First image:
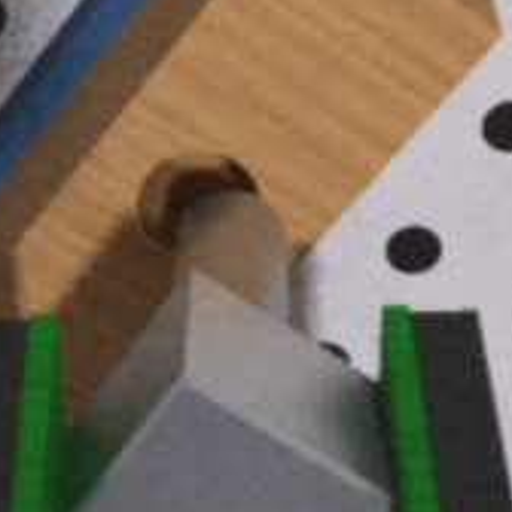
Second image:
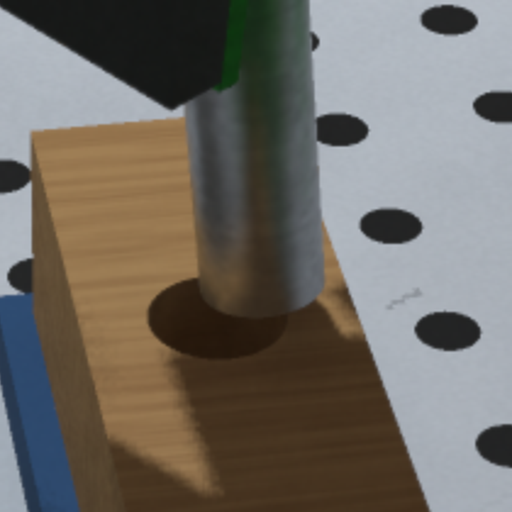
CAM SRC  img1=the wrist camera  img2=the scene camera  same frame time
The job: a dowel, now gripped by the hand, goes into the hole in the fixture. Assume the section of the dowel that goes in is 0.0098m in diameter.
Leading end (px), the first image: (230, 241)
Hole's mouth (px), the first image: (199, 205)
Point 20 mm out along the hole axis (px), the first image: (197, 332)
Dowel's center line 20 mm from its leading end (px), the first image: (227, 348)
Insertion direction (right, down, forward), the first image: [0.01, -0.53, 0.85]
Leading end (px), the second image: (262, 283)
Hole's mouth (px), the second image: (217, 317)
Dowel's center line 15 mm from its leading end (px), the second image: (250, 113)
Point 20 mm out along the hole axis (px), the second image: (224, 98)
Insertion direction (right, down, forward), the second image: [0.02, 0.74, 0.67]
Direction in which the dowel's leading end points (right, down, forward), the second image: [0.11, 0.78, 0.61]
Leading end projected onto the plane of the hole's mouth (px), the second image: (260, 312)
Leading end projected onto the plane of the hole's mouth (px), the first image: (230, 224)
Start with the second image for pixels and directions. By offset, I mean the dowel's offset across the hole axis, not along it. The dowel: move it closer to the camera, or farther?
Closer
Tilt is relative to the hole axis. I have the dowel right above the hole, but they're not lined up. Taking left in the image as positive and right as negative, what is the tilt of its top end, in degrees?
6°
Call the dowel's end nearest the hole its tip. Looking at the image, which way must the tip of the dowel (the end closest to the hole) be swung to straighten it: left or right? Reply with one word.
left
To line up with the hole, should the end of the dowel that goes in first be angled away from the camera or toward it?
away
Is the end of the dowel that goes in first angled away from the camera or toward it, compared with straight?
toward
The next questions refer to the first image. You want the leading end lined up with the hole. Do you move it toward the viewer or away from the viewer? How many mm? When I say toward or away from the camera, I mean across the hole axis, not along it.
2.0 mm toward
